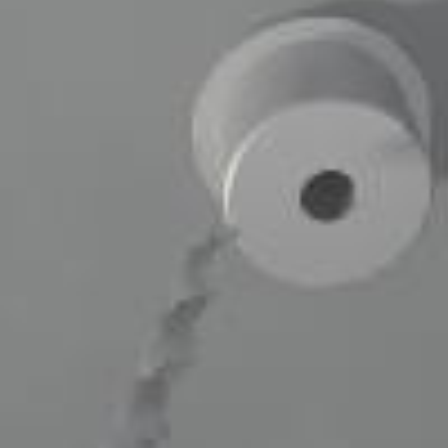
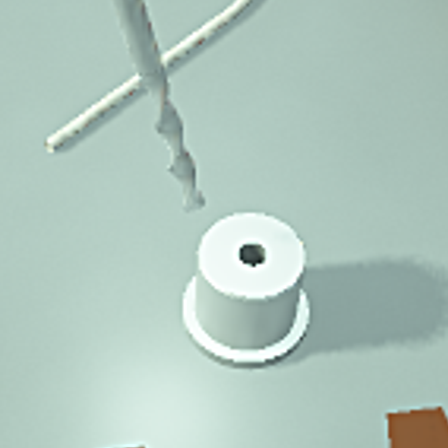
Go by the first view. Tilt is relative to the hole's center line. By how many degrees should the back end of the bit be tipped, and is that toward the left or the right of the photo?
14°, toward the right.

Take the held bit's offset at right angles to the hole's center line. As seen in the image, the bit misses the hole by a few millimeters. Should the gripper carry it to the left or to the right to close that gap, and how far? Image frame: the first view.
To the right, 9.4 mm

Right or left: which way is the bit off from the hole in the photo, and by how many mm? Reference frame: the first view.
Left, 9.4 mm

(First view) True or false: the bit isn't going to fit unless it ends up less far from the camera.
False

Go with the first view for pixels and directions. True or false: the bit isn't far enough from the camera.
True

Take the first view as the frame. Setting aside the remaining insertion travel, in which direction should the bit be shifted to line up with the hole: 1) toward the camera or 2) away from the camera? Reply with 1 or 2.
2
